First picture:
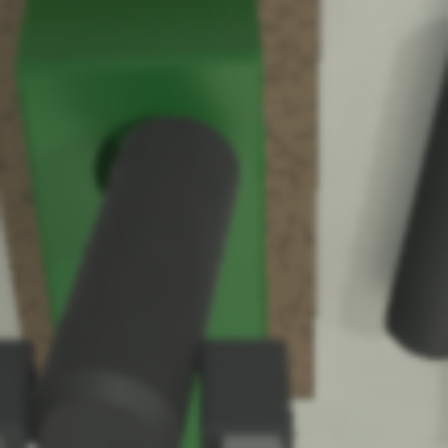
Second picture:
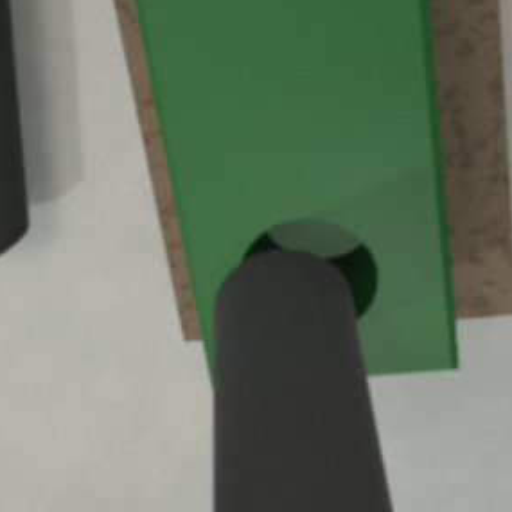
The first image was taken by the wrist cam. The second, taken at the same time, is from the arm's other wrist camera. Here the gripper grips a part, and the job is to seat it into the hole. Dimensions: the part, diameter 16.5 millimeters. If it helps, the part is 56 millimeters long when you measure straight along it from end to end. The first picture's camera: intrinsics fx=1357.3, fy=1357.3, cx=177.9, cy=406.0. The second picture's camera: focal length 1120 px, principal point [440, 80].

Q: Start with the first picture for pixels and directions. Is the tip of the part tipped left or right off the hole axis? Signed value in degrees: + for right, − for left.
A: 9
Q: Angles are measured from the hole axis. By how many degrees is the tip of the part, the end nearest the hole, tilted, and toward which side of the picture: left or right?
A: 9° to the right
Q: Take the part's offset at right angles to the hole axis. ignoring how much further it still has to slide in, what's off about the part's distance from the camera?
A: it's too close
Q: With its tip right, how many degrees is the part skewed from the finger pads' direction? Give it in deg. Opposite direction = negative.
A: 9
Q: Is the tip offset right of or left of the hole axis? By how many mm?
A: Right, 3.3 mm
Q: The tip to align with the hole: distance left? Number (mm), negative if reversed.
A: 3.3
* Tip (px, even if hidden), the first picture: [181, 163]
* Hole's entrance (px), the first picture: [156, 172]
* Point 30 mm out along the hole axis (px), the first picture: [153, 306]
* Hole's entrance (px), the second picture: [309, 278]
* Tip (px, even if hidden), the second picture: [282, 298]
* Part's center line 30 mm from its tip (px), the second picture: [299, 475]
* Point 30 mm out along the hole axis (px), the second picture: [285, 454]
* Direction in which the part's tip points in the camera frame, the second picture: [-0.18, -0.40, 0.90]
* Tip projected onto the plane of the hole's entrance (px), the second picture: [283, 293]
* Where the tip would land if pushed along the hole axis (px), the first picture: [181, 159]
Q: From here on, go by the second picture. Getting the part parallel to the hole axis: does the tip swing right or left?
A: Right
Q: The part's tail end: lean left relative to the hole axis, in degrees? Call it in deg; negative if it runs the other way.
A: -9
